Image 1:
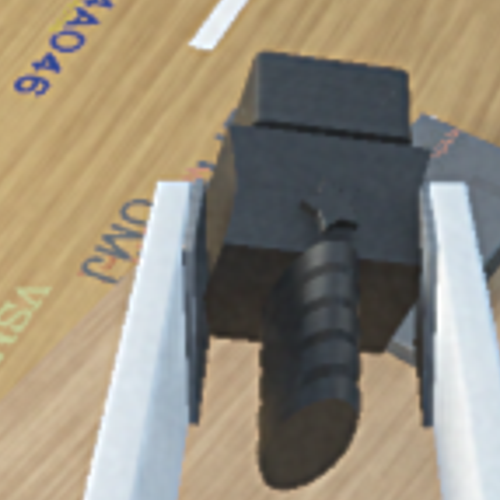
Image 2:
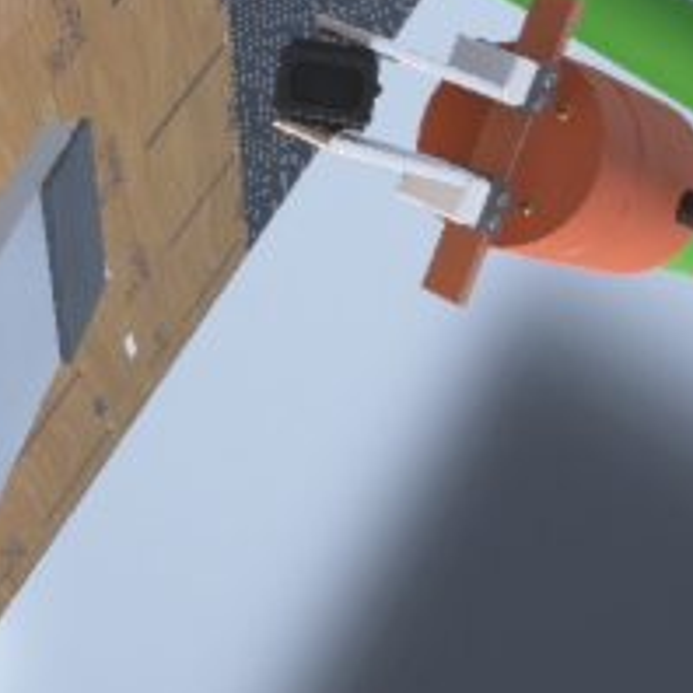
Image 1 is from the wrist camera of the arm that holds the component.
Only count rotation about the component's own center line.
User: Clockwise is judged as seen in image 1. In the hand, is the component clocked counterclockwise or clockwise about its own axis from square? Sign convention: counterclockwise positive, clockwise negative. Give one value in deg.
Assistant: -12.8

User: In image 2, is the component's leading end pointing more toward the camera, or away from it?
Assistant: toward

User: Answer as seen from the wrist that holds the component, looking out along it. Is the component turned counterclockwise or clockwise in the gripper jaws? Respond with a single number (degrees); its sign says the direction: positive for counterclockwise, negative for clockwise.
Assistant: -12.8

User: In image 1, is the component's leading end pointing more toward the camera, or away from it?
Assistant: away

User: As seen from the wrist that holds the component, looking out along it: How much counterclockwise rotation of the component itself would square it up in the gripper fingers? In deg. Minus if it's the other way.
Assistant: +12.8
